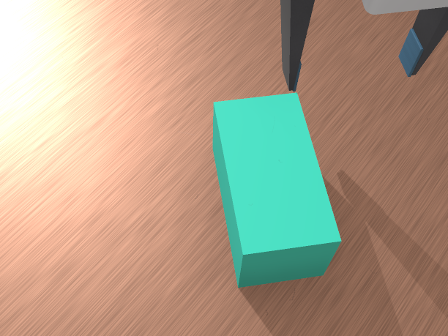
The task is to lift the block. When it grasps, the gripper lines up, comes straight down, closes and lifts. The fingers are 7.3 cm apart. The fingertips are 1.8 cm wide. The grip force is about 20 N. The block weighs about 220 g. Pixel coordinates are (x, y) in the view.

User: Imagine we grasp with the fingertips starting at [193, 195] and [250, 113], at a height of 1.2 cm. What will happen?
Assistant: It slips out as the fingers close.
